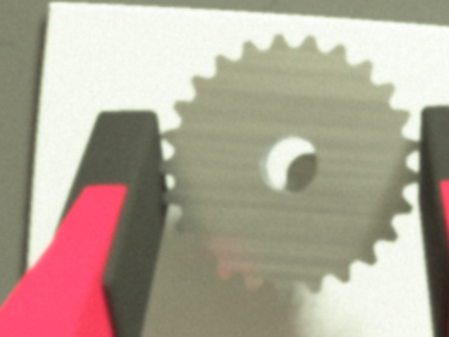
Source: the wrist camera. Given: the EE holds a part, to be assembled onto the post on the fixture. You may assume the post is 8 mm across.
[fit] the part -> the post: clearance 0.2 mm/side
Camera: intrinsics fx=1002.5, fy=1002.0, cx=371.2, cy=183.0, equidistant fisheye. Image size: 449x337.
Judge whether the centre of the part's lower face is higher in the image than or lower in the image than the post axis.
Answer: higher
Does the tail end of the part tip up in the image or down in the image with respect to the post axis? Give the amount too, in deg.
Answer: 1° down
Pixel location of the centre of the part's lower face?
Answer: [294, 165]
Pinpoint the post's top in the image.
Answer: [310, 176]
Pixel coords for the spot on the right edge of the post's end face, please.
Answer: [335, 176]
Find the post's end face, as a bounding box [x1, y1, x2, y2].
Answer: [285, 151, 335, 201]
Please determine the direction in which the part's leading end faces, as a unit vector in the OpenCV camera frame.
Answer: [-0.01, 0.00, 1.00]
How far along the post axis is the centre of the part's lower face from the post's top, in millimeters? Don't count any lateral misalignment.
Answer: Unclear from nearly end-on: roughly 0 to 16 mm. A side view would settle it.
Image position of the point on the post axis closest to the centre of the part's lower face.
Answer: [309, 176]
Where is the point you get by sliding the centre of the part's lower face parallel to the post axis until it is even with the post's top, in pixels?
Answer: [294, 166]
